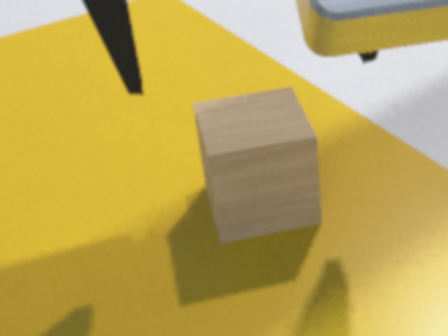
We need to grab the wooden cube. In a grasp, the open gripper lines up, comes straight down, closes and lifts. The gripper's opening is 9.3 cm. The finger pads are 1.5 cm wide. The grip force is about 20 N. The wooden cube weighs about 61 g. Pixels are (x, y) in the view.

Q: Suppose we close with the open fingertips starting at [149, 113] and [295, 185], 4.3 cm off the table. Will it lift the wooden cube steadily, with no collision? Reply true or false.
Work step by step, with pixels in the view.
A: Way in: clear.
The fingers overlap it by 0.4 cm from their tips.
They meet a corner or a slope.
That's too steep for friction to hold.
Answer: false
